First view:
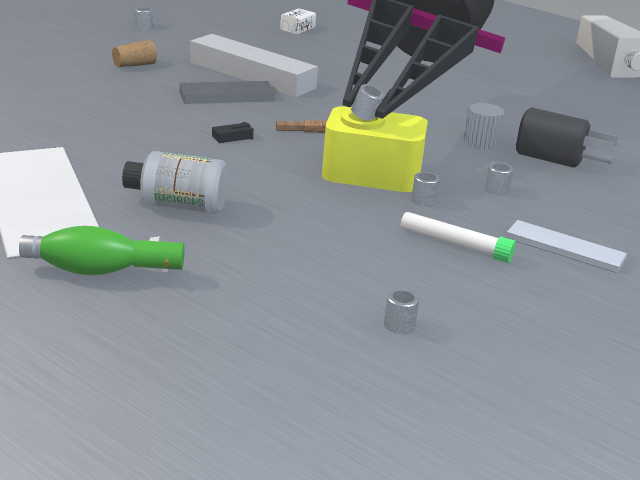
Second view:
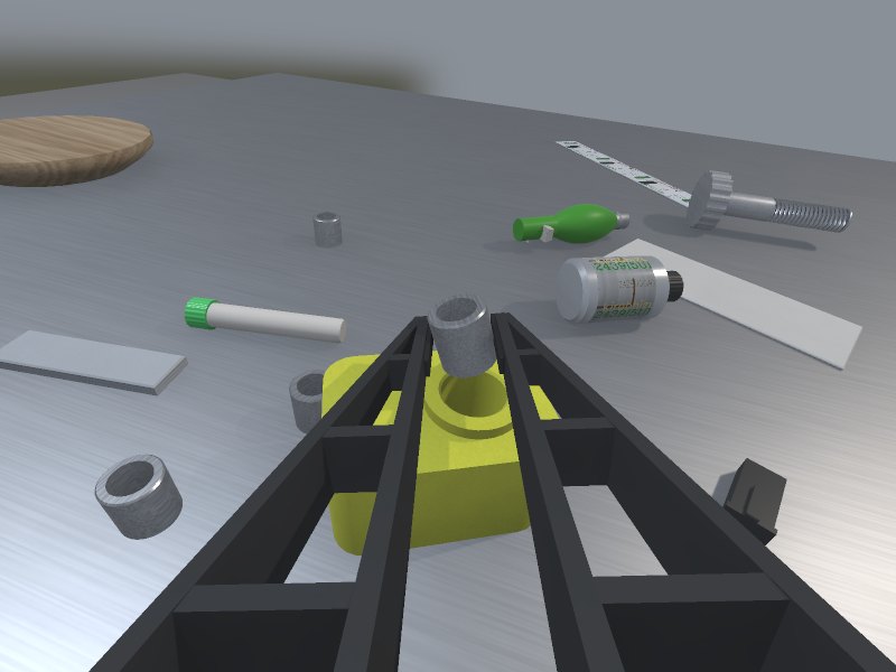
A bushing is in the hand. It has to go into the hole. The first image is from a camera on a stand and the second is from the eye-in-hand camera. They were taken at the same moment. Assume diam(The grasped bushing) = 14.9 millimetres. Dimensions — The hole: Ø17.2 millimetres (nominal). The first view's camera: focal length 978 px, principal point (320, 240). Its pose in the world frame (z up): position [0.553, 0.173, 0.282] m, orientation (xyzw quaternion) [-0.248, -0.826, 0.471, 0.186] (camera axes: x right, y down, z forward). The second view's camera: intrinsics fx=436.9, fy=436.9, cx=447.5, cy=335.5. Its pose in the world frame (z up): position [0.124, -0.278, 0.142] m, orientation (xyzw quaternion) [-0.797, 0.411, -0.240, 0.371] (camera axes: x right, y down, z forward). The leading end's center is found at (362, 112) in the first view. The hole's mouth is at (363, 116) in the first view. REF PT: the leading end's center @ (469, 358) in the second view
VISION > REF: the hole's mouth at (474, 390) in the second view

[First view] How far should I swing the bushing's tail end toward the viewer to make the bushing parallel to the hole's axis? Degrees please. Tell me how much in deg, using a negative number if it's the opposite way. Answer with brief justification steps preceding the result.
Leading end at (362, 112)
10 mm back along its center line: (369, 98)
If it were straight, that would be at (364, 96)
The difference has a component of 0.8 px toward the viewer
At about 0.61 px/mm, that's 0.8 / 0.61 = 1.3 mm
Its tail end leans asin(1.3 / 10) = 7° that way, so its leading end points away from the viewer
Answer: -7
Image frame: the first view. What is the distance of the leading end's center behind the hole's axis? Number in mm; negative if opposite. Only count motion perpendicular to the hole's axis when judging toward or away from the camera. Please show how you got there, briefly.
The first view: leading end at (362, 112), hole at (363, 116)
The second view: leading end at (469, 358), hole at (474, 390)
Let g be the gap along the axis, d the offset away from the first view's camera, and s the offset to the right in the first view
s ≈ -0.4 mm
In the first view it looks 1.8 mm out along the axis: 0.93 g + 0.37 d = 1.8
In the second view it looks 7.9 mm out along the axis: 0.72 g - 0.63 d - 0.3 s = 7.9
Solving: g = 4.7 mm, d = -7.0 mm
Answer: -7.0
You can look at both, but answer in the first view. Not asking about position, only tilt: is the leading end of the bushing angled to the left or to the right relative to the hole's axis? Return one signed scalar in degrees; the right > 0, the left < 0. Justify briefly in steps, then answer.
Leading end at (362, 112)
10 mm back along its center line: (369, 98)
If it were straight, that would be at (364, 96)
The difference has a component of 4.8 px to the right
At about 1.72 px/mm, that's 4.8 / 1.72 = 2.8 mm
Its tail end leans asin(2.8 / 10) = 16° that way, so its leading end points to the left
Answer: -16
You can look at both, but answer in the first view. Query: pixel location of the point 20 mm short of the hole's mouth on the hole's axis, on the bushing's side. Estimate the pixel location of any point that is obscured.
(366, 84)
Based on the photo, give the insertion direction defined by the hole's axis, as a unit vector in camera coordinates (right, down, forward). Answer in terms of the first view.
[-0.07, 0.87, 0.49]
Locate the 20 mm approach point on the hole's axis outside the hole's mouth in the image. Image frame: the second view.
(484, 328)
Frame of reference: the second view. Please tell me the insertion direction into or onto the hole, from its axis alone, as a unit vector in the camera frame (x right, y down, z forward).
[-0.08, 0.79, 0.61]
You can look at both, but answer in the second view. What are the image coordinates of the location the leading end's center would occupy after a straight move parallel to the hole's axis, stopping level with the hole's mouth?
(467, 372)
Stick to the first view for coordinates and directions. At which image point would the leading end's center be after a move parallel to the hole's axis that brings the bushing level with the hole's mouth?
(362, 120)
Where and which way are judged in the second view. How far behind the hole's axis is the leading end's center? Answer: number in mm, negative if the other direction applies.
6.5
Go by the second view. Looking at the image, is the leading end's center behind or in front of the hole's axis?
Behind
